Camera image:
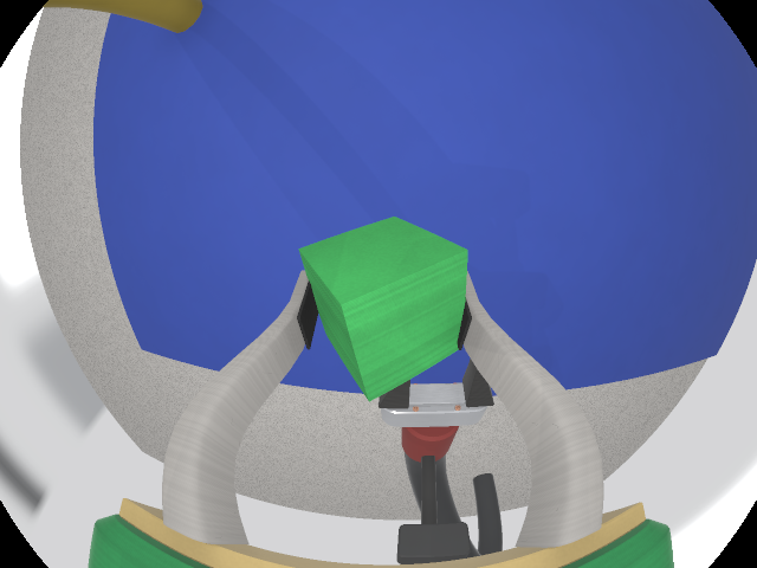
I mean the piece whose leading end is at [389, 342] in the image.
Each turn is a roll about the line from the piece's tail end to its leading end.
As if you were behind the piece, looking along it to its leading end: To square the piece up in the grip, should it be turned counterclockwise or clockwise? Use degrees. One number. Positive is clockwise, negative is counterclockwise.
30.6
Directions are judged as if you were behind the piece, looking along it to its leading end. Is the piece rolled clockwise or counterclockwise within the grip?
counterclockwise
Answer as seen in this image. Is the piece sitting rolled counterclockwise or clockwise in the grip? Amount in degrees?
30.6 degrees counterclockwise
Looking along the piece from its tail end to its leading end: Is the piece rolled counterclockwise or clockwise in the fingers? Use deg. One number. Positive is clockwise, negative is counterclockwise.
-30.6
